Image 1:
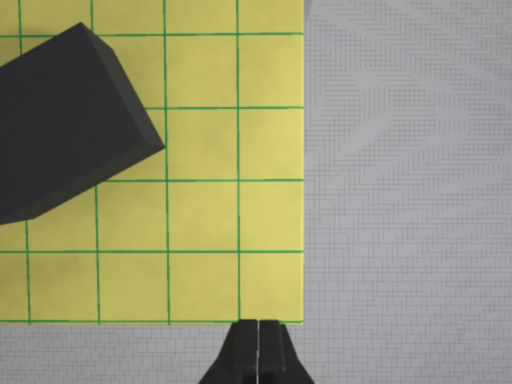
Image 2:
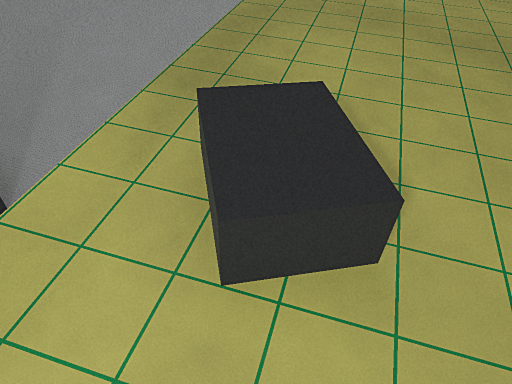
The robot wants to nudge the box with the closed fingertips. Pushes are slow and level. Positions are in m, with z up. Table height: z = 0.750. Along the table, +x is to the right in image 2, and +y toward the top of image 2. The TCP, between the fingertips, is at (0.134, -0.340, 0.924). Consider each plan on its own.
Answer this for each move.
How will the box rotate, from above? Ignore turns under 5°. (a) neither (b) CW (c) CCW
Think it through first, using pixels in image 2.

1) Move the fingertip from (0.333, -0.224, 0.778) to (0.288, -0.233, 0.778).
Center of mass: (279, 168)
Path: (394, 173) to (323, 180)
Looking along the push, its line passes 0.019 m left of the center of mass.
Pushing on the left turns it clockwise.
Answer: b

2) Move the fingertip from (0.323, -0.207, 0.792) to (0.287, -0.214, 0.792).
Center of mass: (279, 168)
Path: (377, 139) to (321, 143)
Looking along the push, its line passes 0.001 m left of the center of mass.
That leaves almost no lever to turn it.
Answer: a
